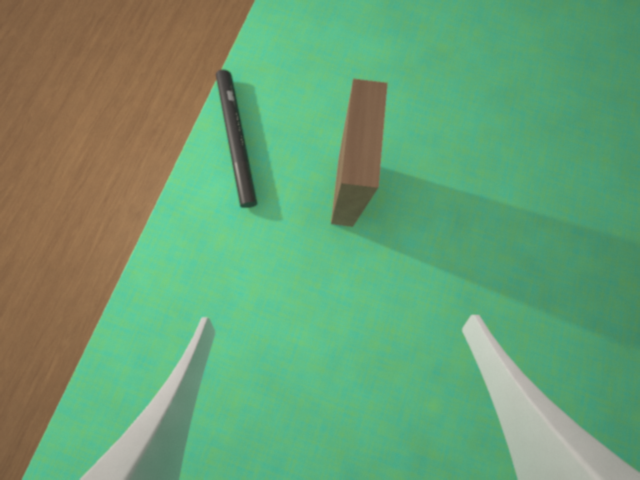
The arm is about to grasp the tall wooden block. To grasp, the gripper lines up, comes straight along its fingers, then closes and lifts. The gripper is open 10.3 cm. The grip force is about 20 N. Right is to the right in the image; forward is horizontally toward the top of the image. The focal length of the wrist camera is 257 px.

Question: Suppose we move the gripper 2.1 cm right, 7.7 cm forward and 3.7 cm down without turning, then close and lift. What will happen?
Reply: It's held firmly, and lifts cleanly.
